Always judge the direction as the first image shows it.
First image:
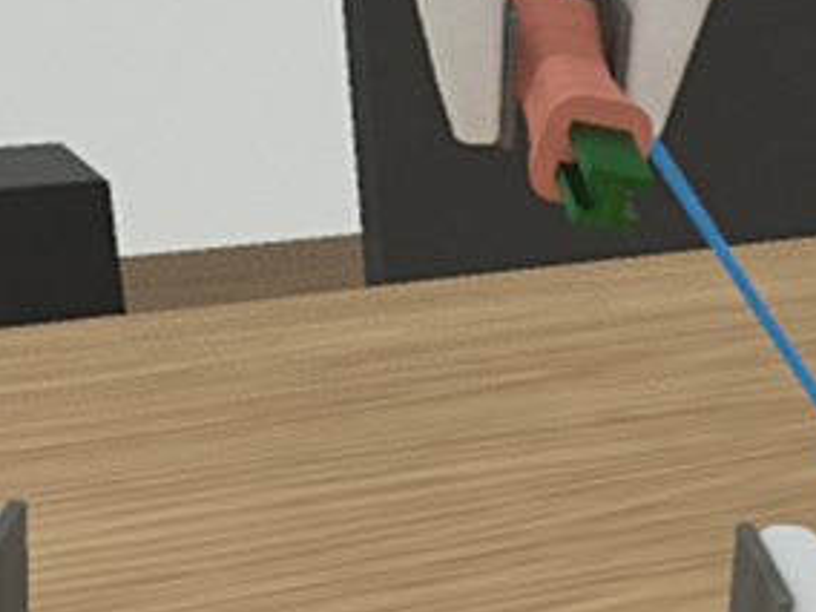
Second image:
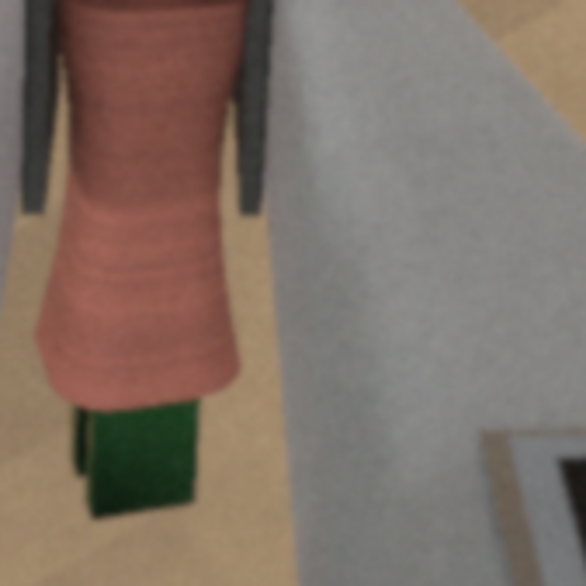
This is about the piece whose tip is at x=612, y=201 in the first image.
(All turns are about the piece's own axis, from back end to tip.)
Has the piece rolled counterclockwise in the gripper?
No

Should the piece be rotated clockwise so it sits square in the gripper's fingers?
No
